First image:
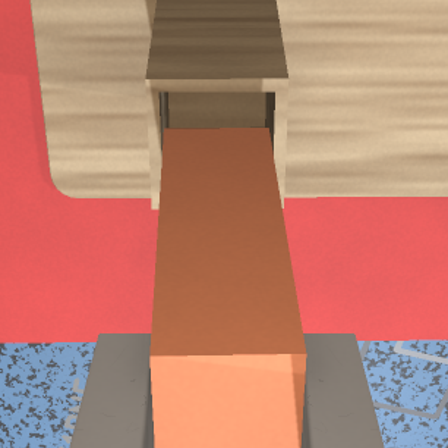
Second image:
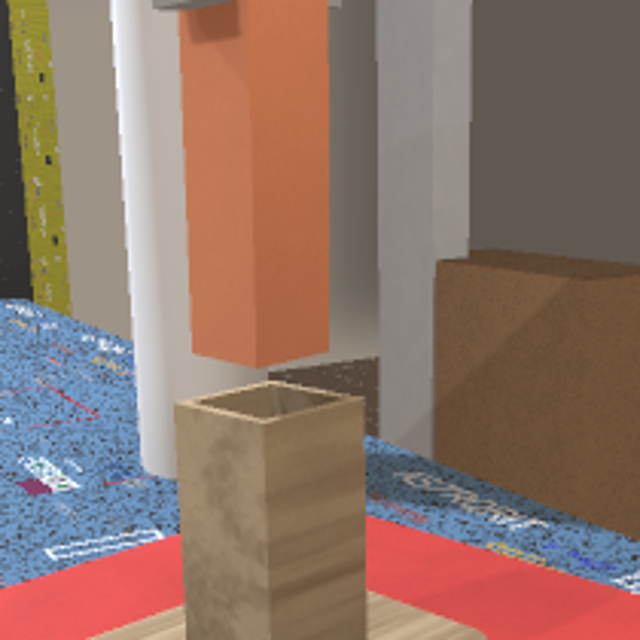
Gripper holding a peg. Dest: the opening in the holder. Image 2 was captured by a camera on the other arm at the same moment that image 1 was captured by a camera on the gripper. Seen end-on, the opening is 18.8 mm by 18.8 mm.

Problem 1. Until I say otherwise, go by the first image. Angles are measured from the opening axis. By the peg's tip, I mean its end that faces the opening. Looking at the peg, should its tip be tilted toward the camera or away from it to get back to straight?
toward

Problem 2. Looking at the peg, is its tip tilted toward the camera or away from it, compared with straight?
away

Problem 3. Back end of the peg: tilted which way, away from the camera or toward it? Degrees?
Toward the camera, 2°

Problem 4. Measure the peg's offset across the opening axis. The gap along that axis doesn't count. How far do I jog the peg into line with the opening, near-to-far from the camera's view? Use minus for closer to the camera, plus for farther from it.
-2 mm

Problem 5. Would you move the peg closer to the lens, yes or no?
Yes
